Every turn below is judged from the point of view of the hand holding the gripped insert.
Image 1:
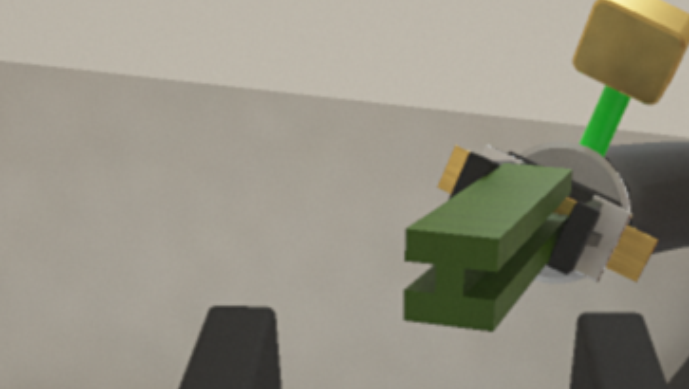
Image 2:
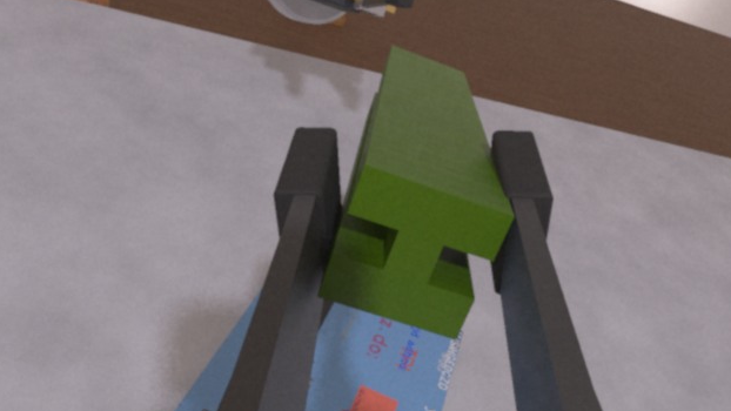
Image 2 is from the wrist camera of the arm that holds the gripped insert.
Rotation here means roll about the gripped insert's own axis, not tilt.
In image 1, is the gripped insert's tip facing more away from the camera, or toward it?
Toward

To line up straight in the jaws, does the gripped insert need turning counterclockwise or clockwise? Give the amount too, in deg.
19.6° counterclockwise

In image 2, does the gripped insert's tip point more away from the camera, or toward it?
Away
